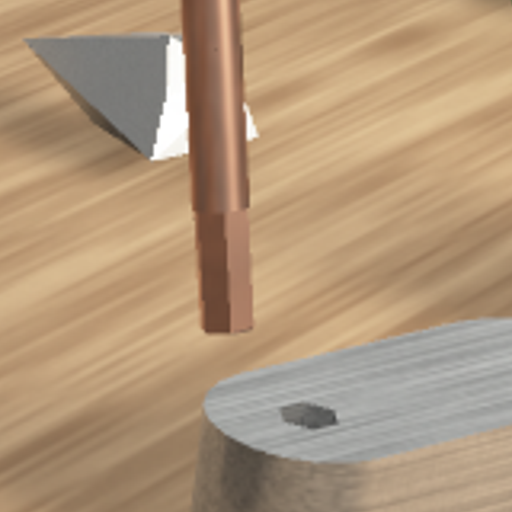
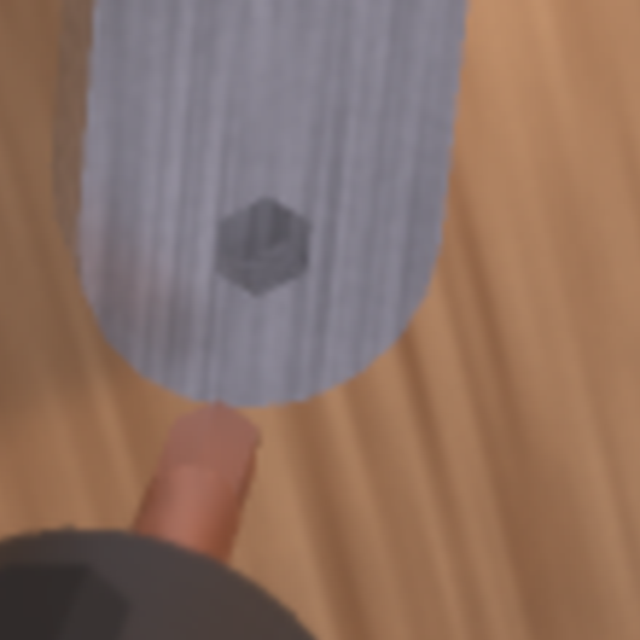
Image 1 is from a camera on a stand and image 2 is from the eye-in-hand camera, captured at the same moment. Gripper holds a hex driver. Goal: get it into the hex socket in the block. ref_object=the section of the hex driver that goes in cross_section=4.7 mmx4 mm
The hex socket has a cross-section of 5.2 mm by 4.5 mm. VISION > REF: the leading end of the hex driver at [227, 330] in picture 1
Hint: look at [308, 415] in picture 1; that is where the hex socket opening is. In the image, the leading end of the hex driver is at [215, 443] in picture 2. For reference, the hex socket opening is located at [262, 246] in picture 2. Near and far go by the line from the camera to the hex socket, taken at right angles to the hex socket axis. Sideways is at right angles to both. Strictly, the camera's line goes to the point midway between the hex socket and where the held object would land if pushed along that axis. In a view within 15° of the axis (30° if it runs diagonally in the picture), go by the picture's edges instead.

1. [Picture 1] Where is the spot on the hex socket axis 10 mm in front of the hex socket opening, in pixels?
[323, 305]
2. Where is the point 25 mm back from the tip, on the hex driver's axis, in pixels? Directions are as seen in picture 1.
[211, 19]
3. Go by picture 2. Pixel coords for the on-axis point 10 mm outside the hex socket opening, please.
[296, 311]
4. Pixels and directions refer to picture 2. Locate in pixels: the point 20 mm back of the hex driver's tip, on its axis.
[163, 591]
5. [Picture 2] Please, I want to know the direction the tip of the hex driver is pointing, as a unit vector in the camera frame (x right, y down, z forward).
[0.25, -0.41, 0.88]
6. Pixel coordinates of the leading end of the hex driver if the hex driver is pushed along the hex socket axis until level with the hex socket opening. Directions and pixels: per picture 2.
[192, 387]
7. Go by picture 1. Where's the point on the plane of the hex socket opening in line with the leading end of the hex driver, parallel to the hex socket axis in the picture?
[216, 419]
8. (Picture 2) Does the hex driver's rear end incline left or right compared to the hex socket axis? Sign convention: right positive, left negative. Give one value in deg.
-13
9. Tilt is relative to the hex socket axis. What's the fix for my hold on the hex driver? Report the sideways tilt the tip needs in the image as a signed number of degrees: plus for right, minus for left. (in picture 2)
-13°
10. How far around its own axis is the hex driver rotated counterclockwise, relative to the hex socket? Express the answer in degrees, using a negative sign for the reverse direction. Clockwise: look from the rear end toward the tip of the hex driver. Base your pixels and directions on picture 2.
0
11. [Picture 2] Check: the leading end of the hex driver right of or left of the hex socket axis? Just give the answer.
left
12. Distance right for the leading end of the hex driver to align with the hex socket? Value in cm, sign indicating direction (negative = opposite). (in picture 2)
0.61
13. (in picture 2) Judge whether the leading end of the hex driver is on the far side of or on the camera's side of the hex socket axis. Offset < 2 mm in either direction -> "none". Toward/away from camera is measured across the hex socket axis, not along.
far side
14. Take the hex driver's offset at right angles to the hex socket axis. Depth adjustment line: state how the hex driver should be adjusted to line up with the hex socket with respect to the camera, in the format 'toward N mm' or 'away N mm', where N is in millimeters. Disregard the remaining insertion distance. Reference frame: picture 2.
toward 5.1 mm
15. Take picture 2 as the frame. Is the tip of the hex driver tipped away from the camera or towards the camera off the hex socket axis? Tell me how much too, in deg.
away, 8°
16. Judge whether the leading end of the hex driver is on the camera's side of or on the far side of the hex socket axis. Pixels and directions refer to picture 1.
camera's side
